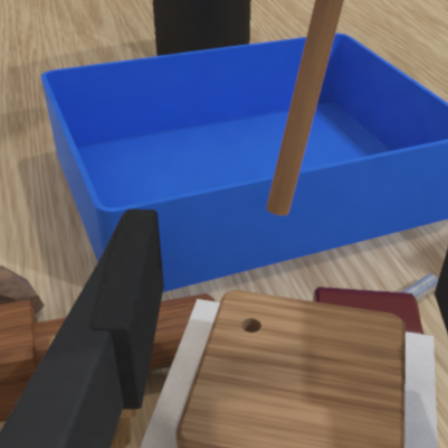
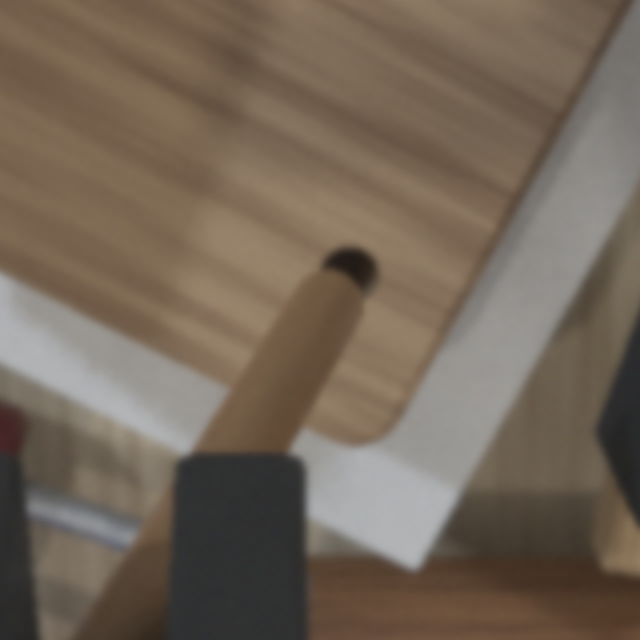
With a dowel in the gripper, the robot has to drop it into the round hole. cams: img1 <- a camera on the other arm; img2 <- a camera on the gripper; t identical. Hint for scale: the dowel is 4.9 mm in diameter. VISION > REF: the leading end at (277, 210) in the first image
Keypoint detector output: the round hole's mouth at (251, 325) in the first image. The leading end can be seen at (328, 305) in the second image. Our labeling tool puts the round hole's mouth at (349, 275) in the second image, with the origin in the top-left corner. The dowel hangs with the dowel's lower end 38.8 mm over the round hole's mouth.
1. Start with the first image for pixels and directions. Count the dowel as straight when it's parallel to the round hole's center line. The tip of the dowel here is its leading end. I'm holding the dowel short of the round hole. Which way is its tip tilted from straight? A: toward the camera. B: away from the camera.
A

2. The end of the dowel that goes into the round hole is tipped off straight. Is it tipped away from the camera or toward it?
toward

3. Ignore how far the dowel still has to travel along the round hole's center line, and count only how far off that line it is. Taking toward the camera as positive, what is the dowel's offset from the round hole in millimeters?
4 mm

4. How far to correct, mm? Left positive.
5 mm

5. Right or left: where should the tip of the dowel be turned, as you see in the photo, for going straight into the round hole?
right

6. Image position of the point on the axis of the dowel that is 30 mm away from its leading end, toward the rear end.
(314, 61)

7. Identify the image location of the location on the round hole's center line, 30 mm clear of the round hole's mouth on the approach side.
(255, 230)

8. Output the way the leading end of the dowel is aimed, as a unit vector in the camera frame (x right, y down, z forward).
[-0.20, 0.83, 0.52]

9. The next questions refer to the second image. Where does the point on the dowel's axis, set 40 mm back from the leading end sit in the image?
(175, 562)

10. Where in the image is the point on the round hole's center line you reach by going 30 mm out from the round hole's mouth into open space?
(363, 358)

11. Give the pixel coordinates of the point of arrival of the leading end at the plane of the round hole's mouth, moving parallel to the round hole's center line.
(316, 207)

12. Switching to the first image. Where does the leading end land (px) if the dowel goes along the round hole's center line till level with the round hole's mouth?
(268, 338)

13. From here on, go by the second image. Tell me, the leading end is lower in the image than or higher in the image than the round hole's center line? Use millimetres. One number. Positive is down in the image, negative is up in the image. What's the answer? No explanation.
-6
